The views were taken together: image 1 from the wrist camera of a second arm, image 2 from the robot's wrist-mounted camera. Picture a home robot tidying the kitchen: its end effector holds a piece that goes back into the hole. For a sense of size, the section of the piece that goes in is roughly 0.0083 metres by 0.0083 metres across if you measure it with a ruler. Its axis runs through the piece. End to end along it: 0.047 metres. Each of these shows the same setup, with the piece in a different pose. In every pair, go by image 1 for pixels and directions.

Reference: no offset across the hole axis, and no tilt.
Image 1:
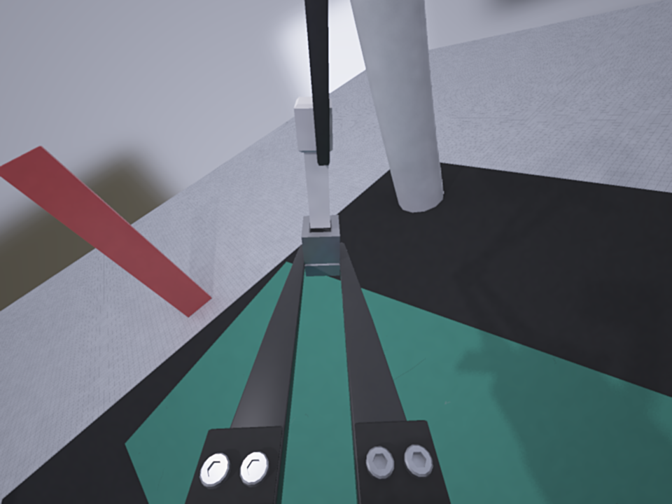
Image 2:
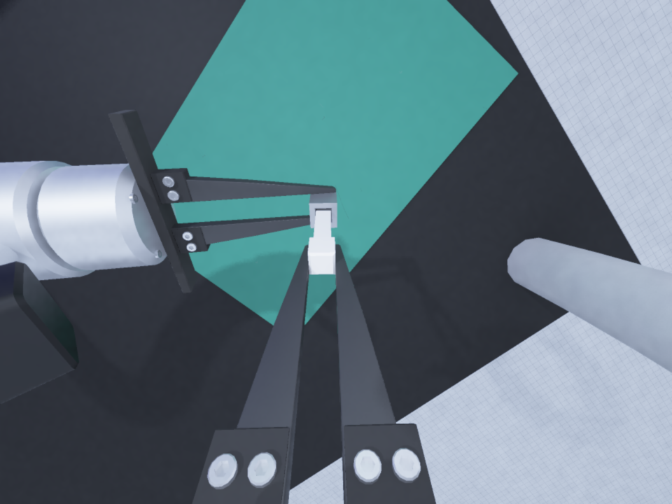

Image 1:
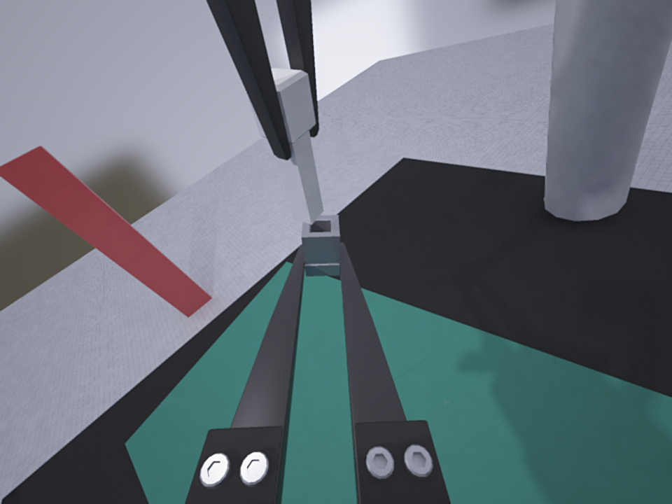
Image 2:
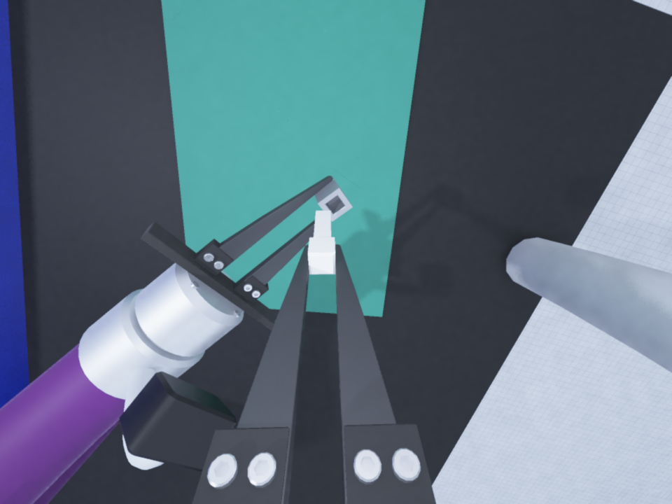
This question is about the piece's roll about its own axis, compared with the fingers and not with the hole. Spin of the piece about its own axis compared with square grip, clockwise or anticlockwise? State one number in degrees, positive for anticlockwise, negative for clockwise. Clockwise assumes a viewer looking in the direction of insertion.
0
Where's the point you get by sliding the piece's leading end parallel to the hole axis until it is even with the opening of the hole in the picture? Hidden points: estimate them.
x=311, y=238

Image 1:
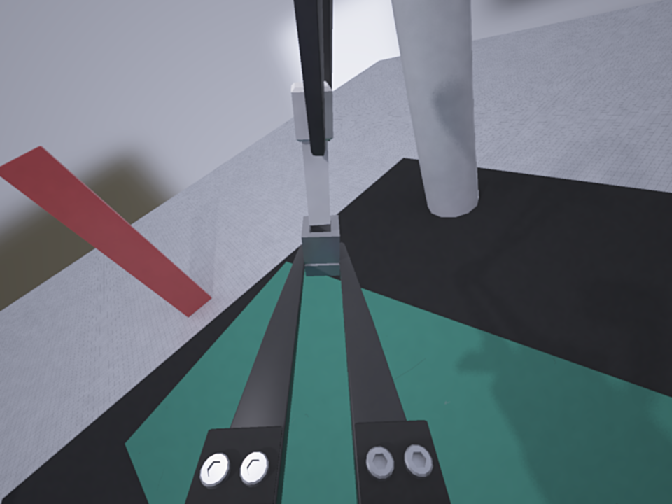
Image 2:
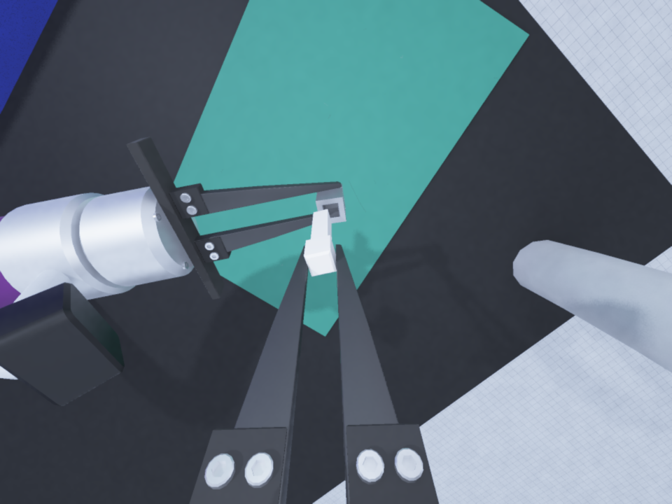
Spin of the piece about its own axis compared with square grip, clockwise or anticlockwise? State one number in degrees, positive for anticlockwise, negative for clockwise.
14
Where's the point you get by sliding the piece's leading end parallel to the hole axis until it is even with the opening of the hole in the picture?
x=319, y=232

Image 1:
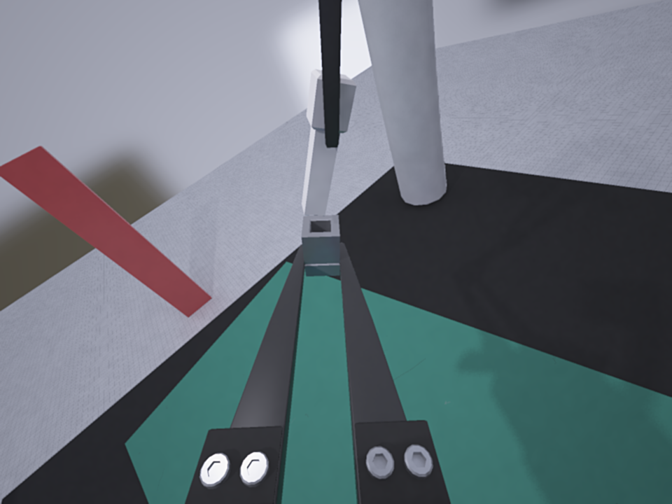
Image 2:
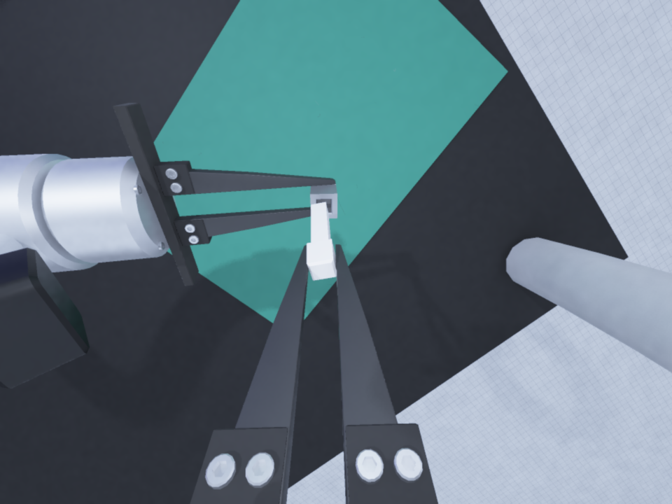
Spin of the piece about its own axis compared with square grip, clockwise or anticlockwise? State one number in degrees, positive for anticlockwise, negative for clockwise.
10
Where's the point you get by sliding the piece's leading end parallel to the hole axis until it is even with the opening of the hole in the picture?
x=314, y=228

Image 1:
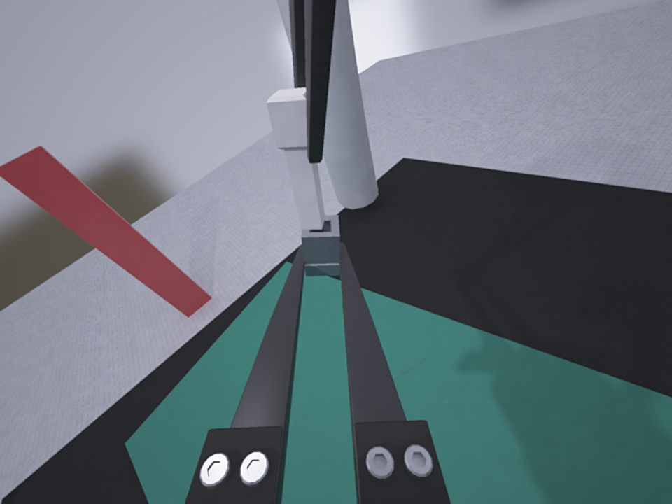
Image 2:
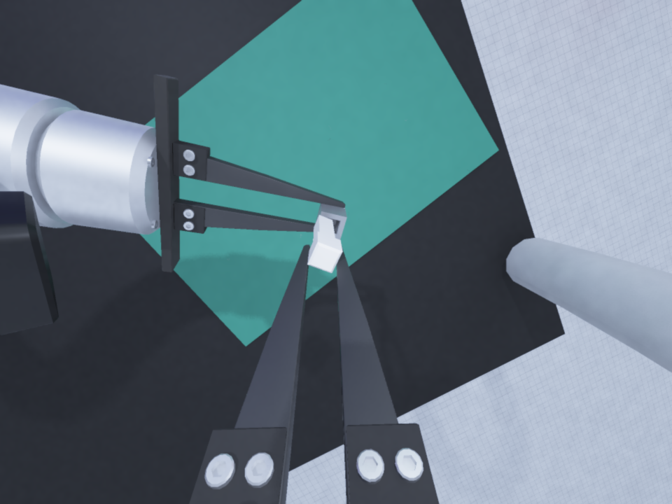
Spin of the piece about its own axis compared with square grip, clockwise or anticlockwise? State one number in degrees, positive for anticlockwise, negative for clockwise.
-24
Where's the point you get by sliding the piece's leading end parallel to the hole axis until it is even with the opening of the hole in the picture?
x=314, y=233

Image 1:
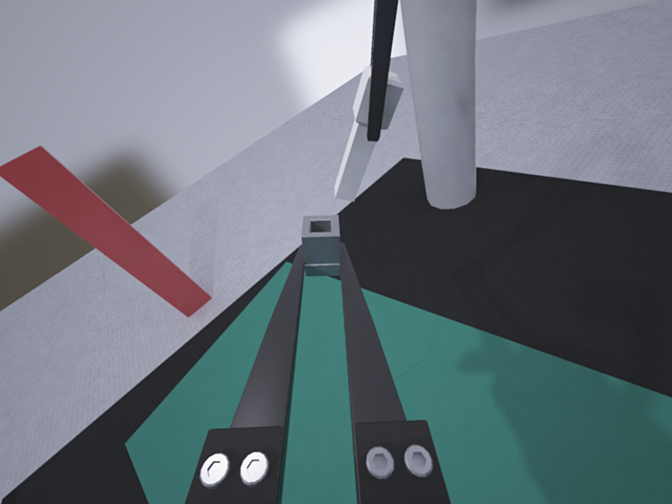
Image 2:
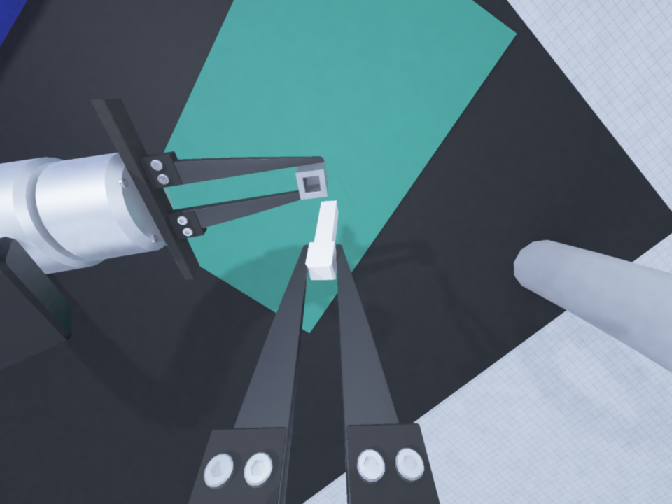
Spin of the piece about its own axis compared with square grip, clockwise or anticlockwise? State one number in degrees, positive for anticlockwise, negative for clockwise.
8
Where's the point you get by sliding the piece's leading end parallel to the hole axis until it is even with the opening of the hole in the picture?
x=343, y=213
